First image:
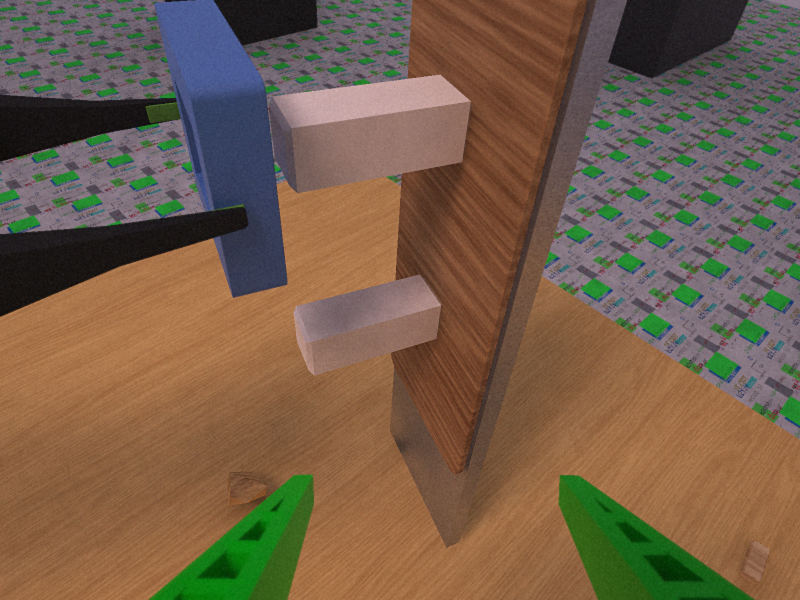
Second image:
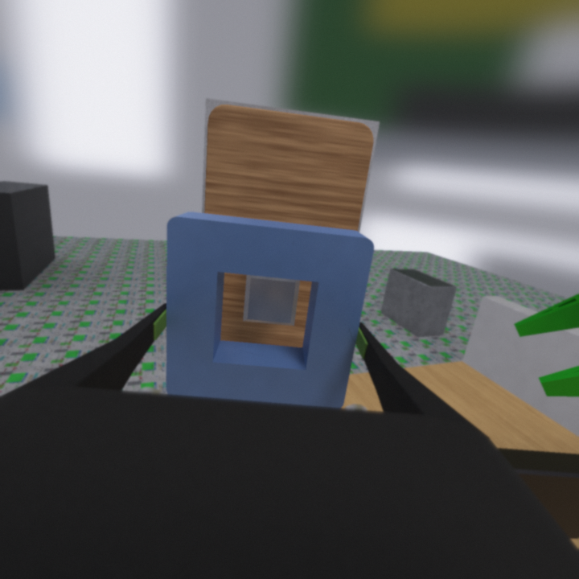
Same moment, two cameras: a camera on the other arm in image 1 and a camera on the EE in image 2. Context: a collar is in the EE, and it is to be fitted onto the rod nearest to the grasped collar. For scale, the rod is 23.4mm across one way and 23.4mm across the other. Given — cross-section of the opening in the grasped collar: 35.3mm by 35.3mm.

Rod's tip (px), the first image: (279, 145)
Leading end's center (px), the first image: (250, 144)
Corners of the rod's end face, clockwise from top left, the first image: (268, 105), (283, 132), (289, 186), (274, 157)
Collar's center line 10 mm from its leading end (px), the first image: (219, 148)
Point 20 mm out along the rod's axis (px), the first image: (217, 155)
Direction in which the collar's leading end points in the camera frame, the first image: [0.91, -0.25, 0.33]
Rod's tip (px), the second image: (271, 301)
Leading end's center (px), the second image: (265, 305)
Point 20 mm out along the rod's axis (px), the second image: (269, 319)
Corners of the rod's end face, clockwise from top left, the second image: (250, 277), (295, 282), (290, 323), (247, 319)
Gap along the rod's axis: 8.9 mm
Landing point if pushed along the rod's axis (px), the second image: (266, 298)
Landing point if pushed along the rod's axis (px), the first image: (277, 140)
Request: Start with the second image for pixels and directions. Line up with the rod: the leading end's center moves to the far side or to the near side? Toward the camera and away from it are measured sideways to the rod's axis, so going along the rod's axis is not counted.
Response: Far side
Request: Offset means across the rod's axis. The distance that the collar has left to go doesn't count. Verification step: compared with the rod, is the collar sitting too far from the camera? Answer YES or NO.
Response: NO
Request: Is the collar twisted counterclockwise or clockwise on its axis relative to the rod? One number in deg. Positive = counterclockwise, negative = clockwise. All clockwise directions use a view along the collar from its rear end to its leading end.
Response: 0
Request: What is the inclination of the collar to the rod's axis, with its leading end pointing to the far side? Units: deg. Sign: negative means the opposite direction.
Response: 0
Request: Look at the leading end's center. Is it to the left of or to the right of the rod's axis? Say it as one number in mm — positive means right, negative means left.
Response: -2.1
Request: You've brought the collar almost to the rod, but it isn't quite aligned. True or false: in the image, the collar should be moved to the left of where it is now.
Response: False
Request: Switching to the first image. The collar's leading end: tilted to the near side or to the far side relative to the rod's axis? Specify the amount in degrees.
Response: 1 deg to the far side
